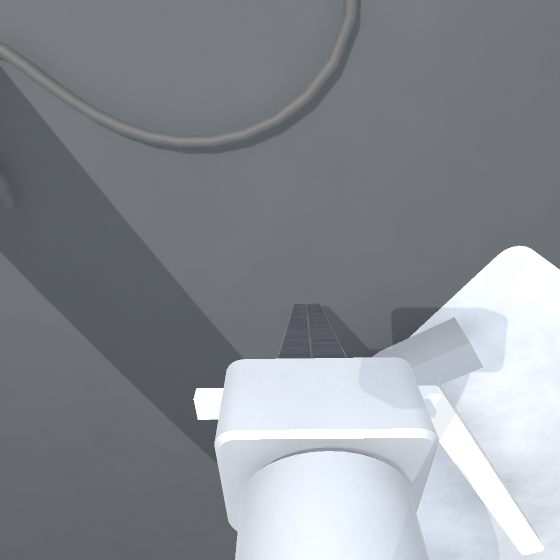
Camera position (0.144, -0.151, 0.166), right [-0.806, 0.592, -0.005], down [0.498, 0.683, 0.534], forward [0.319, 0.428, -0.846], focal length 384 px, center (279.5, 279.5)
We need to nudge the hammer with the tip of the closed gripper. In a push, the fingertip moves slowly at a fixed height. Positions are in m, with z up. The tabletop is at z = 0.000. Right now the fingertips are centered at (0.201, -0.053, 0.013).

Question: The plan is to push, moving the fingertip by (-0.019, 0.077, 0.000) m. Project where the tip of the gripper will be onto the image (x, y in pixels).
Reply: (412, 380)

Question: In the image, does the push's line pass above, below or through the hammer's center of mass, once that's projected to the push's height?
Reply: Through it

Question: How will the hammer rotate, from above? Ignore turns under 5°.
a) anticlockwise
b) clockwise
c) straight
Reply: c
